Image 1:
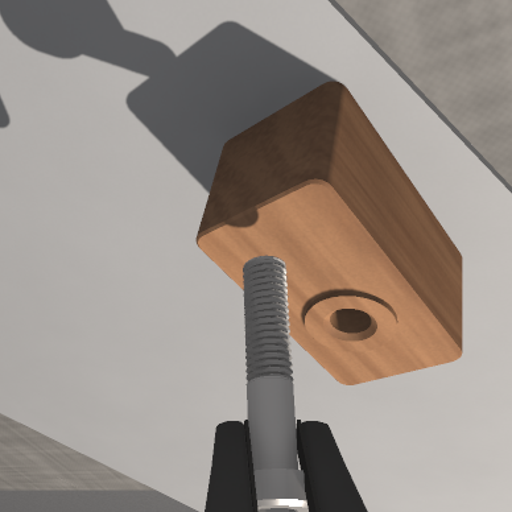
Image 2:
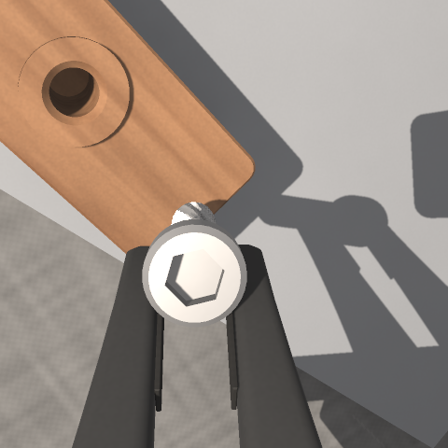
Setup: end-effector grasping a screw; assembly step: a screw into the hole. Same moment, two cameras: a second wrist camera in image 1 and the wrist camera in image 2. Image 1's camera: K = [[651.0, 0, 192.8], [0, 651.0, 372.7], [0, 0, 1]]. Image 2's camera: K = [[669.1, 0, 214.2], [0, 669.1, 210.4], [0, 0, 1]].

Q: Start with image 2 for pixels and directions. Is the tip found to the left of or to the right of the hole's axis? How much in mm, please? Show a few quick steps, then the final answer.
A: Tip at (193, 222), hole at (74, 93)
Gap along the axis ≈ 10.1 mm
Pushed straight in, it lands at (184, 209)
Its miss has a component of 105.0 px to the right
Scale that way ≈ 4.34 px/mm
Offset = 105.0 / 4.34 = 24.2 mm
Final answer: right, 24.2 mm

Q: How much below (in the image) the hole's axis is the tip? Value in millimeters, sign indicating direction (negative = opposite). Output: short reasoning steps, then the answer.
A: Tip at (193, 222), hole at (74, 93)
Gap along the axis ≈ 10.1 mm
Pushed straight in, it lands at (184, 209)
Its miss has a component of 121.9 px toward the bottom of the picture
Scale that way ≈ 4.25 px/mm
Offset = 121.9 / 4.25 = 28.7 mm
Final answer: 28.7

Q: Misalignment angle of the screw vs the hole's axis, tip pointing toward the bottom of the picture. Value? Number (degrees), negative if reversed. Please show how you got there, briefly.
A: Tip at (193, 222)
50 mm back along its center line: (194, 270)
If it were straight, that would be at (263, 323)
The difference has a component of 54.3 px toward the top of the picture
At about 5.84 px/mm, that's 54.3 / 5.84 = 9.3 mm
Its rear end leans asin(9.3 / 50) = 11° that way, so its tip points toward the bottom of the picture
Final answer: 11
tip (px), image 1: (264, 266)
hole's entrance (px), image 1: (349, 325)
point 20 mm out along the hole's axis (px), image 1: (342, 388)
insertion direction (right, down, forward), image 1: [0.21, -0.83, 0.52]
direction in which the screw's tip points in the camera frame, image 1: [0.00, -0.93, 0.37]
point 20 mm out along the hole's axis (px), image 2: (80, 108)
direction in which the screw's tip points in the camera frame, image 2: [-0.03, -0.13, 0.99]
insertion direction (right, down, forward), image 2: [-0.25, -0.30, 0.92]
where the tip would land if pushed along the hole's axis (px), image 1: (271, 234)
